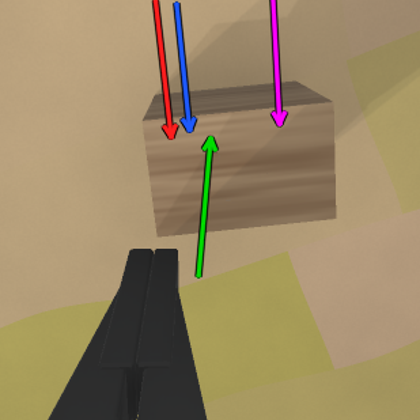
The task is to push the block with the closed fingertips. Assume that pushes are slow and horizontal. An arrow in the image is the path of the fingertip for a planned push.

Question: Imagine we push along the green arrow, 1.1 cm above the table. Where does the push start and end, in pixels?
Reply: From (198, 275) to (210, 138)

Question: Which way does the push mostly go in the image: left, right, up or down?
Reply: up

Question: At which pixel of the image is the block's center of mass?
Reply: (235, 149)

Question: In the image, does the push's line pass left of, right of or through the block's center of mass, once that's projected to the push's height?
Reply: Left of it

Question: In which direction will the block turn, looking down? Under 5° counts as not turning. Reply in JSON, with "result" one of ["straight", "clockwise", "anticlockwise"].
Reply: {"result": "clockwise"}
